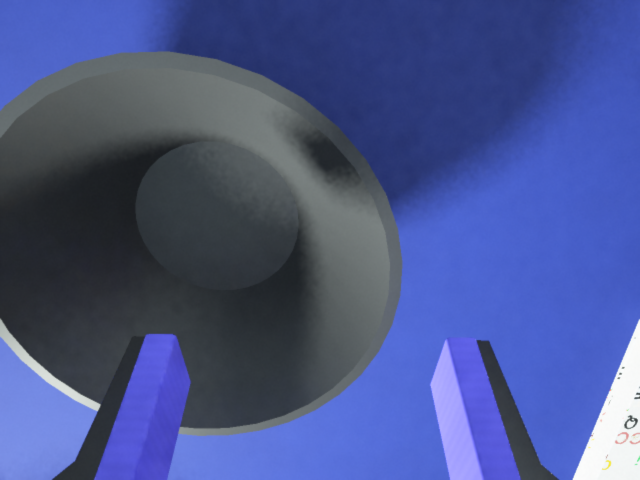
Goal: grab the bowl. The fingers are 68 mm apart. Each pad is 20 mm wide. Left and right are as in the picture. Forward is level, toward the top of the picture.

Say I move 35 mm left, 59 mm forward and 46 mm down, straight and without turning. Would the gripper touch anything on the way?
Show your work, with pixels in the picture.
Path of the gripper's tip: (311, 360) to (195, 106)
Height above the table: 64 mm to 17 mm
After 24 mm, a finger hits the bowl at (394, 308).
Answer: Yes

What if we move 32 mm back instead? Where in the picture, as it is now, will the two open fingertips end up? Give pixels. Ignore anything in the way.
(198, 442) and (425, 443)
